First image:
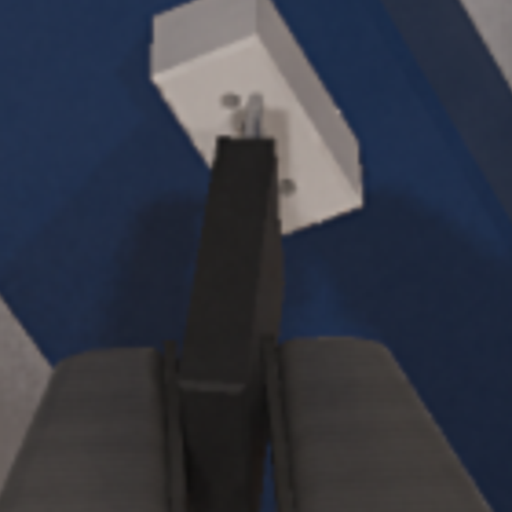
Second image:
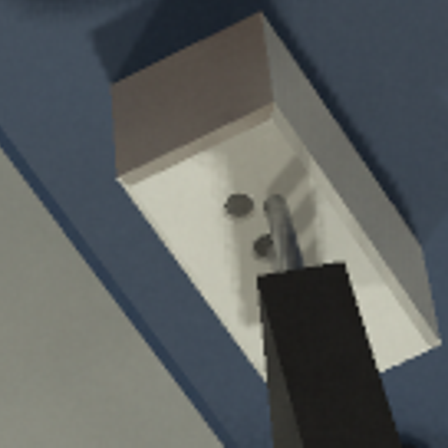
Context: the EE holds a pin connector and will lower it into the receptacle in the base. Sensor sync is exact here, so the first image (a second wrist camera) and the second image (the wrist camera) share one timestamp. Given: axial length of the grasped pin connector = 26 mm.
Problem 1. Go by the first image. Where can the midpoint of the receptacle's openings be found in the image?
[258, 145]

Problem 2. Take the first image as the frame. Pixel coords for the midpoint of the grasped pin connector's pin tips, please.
[259, 147]

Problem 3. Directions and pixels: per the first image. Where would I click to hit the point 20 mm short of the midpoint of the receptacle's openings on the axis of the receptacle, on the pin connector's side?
[263, 380]

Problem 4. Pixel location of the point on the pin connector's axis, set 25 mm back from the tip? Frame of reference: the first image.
[220, 446]

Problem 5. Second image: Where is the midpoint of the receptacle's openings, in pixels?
[282, 268]

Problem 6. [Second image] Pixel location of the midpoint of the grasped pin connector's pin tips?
[281, 274]

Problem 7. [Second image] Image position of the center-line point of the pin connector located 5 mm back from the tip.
[304, 355]

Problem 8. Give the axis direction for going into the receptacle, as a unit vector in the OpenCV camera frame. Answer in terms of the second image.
[-0.03, -0.45, 0.89]

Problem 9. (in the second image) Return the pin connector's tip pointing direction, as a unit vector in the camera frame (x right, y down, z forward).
[-0.12, -0.46, 0.88]

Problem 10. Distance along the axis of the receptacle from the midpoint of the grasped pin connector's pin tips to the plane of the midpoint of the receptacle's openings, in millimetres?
0.3 mm

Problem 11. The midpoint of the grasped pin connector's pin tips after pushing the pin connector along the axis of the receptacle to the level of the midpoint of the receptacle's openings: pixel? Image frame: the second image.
[280, 269]

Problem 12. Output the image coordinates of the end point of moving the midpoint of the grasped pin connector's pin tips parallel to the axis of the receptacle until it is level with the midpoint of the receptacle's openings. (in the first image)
[259, 145]

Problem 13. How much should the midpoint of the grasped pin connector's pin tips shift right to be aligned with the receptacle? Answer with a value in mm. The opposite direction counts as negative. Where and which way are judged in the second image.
0.1

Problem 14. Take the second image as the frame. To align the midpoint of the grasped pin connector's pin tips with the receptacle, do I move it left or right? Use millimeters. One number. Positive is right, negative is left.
0.1

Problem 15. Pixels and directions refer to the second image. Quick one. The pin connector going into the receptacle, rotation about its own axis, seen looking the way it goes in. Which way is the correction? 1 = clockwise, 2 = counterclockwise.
2
